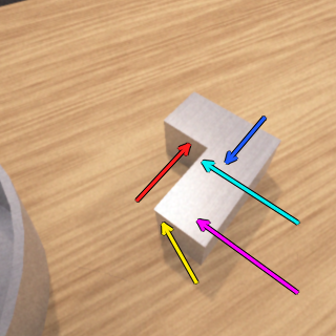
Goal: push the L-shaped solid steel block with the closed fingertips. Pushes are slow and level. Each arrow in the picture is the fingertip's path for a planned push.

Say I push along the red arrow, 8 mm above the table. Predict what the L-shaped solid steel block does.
It slides, and turns clockwise by about 15° (seen from above).
